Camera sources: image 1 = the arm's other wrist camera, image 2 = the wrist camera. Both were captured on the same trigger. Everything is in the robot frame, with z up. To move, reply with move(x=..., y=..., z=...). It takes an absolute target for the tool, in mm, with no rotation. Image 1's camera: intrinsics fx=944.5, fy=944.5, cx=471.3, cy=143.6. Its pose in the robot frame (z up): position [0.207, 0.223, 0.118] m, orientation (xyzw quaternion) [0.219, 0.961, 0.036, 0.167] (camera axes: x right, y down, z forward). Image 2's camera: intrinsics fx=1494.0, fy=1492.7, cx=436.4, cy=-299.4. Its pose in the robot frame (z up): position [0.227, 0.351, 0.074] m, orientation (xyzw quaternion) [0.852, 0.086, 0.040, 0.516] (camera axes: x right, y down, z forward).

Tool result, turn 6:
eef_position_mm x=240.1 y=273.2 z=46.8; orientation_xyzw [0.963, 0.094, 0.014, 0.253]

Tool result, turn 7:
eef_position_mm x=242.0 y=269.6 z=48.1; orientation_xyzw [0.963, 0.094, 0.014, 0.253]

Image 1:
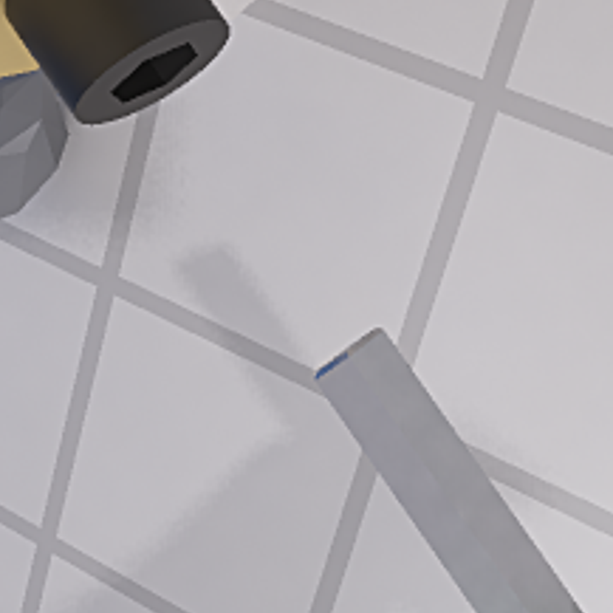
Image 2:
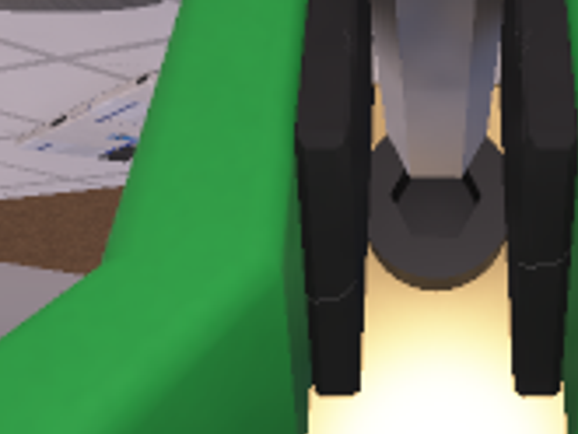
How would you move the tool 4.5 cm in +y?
move(x=242.0, y=314.6, z=48.1)

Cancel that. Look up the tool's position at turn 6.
x=240.1 y=273.2 z=46.8

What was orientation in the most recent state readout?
[0.963, 0.094, 0.014, 0.253]
